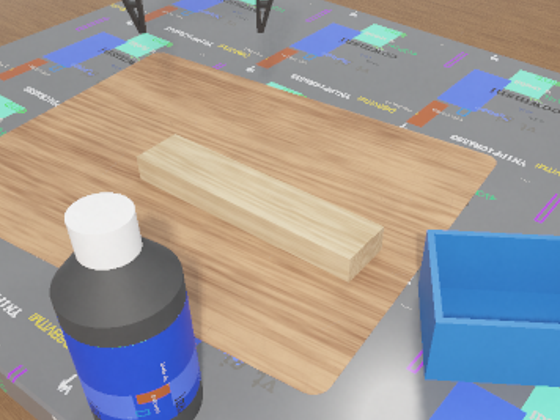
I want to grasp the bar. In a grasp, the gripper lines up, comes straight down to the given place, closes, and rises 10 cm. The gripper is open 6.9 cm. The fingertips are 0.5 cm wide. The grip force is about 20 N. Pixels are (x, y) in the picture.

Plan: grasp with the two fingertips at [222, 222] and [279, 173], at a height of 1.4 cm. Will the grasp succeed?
Yes
